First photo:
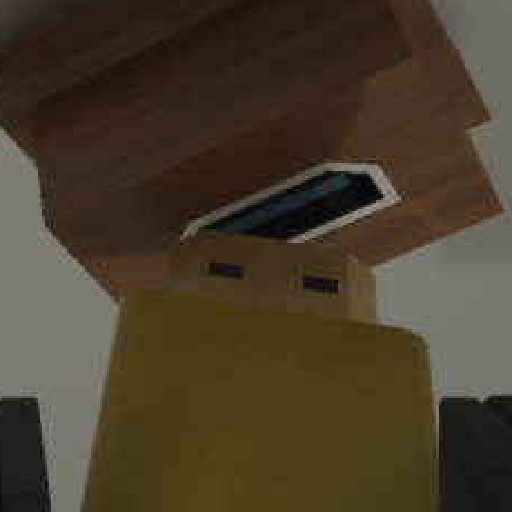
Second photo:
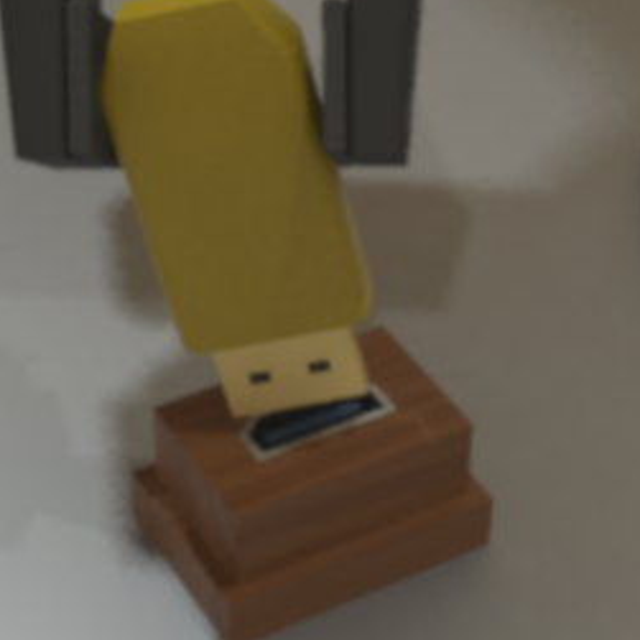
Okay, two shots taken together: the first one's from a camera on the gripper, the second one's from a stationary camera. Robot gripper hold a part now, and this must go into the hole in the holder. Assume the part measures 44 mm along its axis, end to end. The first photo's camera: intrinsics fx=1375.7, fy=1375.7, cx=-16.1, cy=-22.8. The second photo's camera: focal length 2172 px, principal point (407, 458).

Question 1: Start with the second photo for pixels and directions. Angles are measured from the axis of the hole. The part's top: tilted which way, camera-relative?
Away from the camera.
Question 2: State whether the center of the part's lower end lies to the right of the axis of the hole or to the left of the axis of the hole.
left
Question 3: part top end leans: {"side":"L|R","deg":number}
{"side":"L","deg":15}
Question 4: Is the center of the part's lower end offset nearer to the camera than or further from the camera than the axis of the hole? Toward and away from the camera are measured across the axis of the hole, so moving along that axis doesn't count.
nearer
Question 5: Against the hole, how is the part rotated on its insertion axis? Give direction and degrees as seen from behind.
Clockwise 32°
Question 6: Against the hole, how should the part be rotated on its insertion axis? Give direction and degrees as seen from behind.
Anticlockwise 32°
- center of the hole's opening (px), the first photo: (277, 218)
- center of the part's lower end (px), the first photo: (271, 262)
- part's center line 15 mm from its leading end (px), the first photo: (263, 423)
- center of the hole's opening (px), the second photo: (312, 416)
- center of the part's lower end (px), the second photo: (302, 395)
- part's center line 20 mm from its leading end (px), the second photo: (250, 225)
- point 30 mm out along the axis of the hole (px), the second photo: (315, 180)
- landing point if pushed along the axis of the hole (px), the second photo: (301, 419)
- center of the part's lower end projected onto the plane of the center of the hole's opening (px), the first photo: (260, 225)
